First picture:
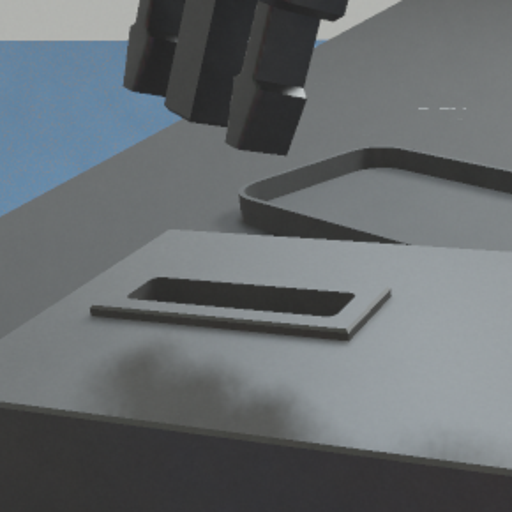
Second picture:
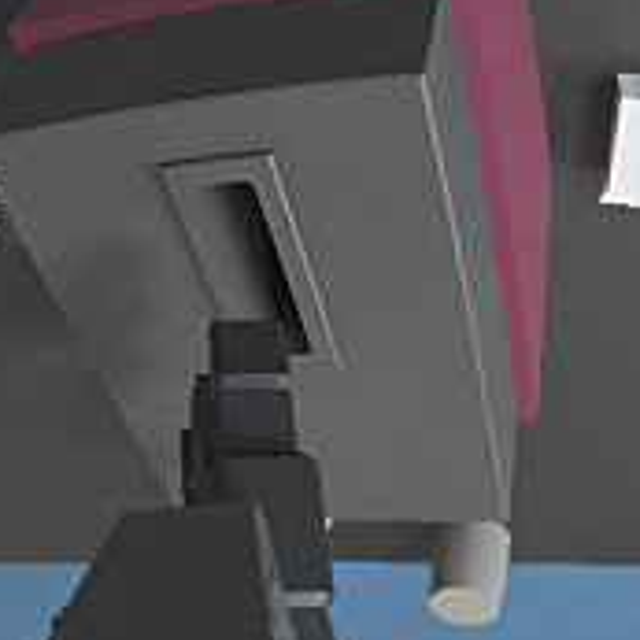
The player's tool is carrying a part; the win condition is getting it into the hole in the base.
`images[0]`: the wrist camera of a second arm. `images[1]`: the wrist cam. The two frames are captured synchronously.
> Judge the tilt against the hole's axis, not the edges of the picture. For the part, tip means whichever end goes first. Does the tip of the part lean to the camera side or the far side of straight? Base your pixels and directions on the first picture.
It leans to the camera side, by 3°.
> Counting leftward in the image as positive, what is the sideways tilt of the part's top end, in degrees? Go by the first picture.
-21°
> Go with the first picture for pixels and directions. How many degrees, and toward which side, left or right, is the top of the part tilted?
21 degrees, right
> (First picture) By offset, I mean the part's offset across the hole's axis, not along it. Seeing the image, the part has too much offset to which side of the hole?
The left
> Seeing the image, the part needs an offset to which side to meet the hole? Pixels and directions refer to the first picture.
The right
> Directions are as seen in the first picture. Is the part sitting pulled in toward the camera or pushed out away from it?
Pushed out away from the camera, 3.8 mm.
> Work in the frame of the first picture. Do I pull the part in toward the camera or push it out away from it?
Pull it in toward the camera, 3.8 mm.
